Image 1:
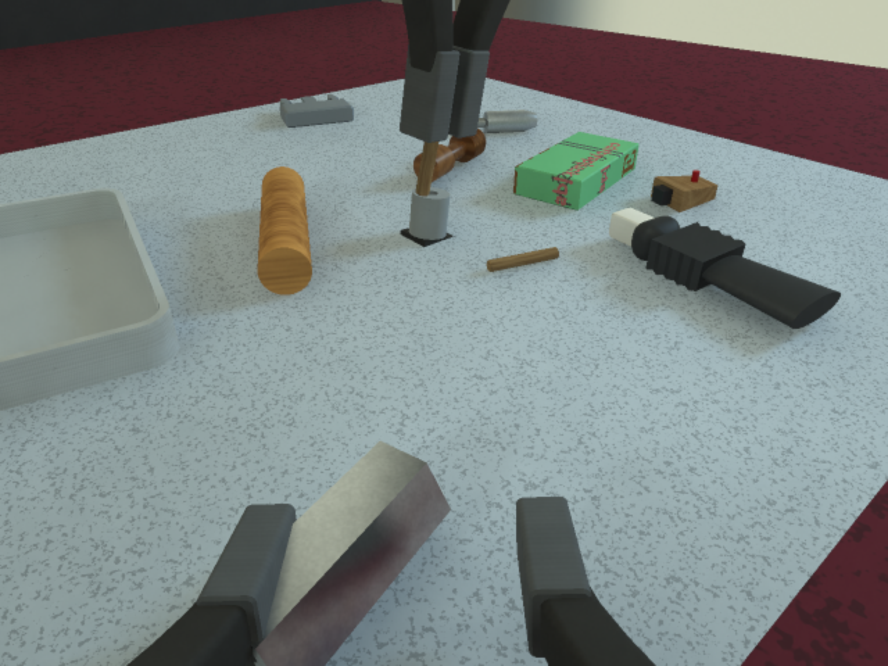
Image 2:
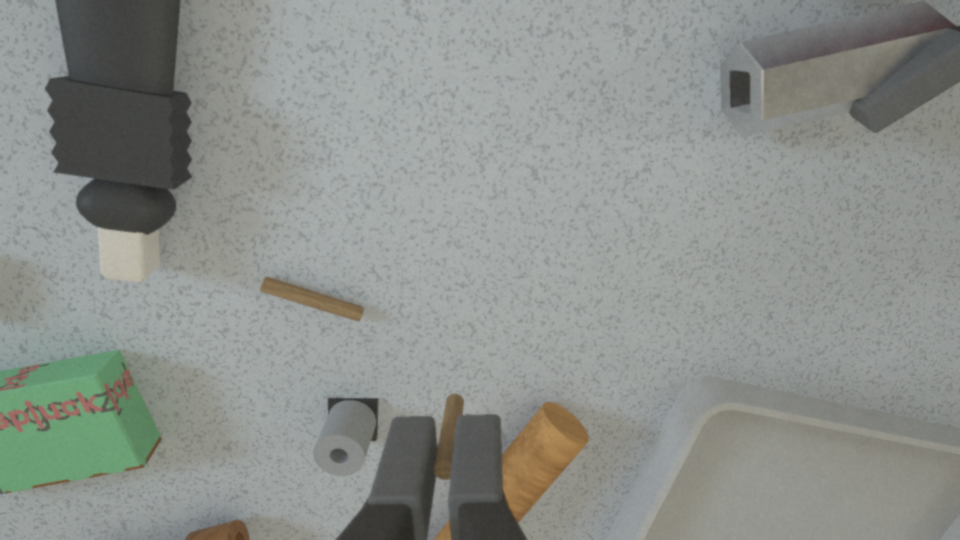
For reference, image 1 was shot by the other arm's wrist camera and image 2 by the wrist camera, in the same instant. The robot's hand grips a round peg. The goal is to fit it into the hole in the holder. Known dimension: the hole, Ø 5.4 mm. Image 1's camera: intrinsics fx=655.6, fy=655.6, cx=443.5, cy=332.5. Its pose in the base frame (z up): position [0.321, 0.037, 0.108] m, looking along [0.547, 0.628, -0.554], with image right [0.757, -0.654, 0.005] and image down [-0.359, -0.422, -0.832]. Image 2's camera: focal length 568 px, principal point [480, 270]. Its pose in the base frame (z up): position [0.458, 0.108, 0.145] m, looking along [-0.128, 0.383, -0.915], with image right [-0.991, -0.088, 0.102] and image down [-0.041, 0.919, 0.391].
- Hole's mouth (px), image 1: [431, 192]
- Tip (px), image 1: [422, 193]
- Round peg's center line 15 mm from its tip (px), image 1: [430, 148]
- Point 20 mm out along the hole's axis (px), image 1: [436, 140]
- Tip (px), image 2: [455, 401]
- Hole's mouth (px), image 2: [338, 455]
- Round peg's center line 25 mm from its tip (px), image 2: [446, 461]
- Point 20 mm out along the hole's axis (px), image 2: [319, 509]
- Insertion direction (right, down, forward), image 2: [0.02, -0.38, 0.92]
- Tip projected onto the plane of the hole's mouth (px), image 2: [458, 372]
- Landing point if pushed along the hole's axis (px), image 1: [418, 232]

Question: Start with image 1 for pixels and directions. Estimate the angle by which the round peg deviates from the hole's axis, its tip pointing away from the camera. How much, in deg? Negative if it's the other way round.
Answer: +4.5

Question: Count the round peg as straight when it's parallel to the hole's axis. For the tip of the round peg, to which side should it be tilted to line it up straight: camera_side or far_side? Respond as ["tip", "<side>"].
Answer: ["tip", "camera_side"]

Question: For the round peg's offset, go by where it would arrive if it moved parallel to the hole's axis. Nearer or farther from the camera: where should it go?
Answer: farther

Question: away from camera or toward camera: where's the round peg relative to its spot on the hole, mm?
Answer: toward camera, 45 mm

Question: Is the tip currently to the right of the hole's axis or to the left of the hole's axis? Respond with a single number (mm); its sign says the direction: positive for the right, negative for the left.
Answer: -3

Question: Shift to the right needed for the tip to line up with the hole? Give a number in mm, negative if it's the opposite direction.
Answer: +3

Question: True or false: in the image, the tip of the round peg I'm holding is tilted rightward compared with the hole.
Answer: False

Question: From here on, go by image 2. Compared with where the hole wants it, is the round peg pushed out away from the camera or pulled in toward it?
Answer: Pulled in

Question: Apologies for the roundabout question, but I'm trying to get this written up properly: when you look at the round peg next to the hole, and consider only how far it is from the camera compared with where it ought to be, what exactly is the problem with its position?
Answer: It's too close to the camera

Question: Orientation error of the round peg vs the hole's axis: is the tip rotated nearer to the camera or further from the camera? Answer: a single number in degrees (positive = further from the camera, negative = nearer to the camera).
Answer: +6.5

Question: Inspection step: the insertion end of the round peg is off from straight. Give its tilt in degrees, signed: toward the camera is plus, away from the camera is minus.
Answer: -6.5°

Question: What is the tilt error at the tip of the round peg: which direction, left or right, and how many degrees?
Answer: Right, 2.0°
